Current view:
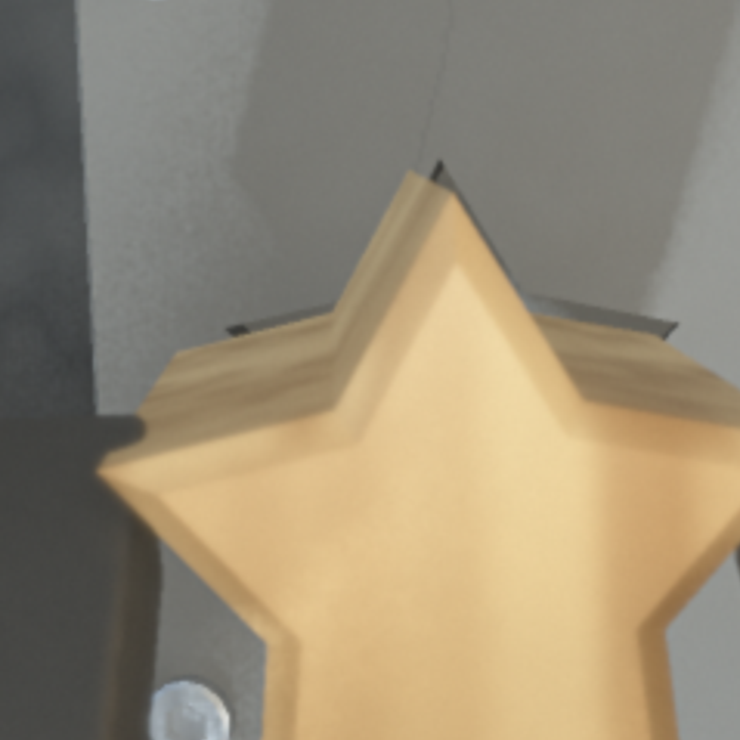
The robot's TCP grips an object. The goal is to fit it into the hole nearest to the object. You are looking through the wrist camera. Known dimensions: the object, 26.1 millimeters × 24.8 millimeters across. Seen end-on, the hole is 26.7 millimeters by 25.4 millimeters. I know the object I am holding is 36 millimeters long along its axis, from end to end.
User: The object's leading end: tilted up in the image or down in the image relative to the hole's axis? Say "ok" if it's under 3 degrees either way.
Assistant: ok
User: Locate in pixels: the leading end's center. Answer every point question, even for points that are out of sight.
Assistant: (416, 416)
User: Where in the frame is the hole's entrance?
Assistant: (447, 399)
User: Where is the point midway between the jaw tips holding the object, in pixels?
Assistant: (448, 492)
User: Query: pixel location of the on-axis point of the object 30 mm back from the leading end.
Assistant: (454, 542)
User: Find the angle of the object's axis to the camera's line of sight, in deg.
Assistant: 10 degrees
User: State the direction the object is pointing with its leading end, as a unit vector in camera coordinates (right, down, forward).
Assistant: [0.00, -0.08, 1.00]
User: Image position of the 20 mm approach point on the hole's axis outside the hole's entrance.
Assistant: (381, 469)
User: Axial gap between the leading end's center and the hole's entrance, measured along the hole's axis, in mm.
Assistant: Can't tell exactly when looking along the axis: roughly 1 to 13 mm. A look from the side would help.
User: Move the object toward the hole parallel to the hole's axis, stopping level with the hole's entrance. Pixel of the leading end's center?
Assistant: (432, 401)
